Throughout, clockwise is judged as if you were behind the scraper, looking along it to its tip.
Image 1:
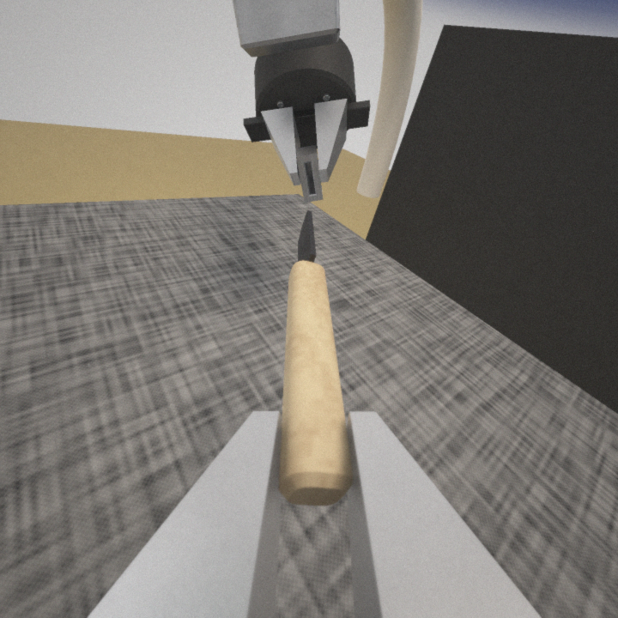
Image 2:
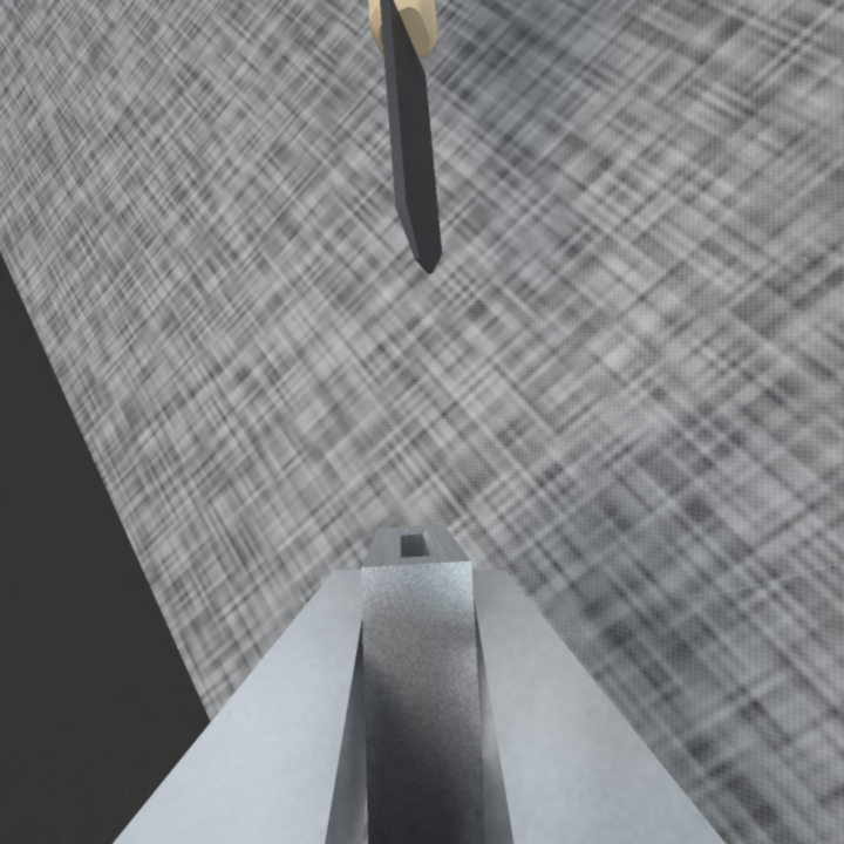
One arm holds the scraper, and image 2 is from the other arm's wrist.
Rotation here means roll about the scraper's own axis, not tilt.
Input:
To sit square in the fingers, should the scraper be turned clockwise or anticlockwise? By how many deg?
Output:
anticlockwise, 18°
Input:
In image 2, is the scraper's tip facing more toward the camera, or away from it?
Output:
toward
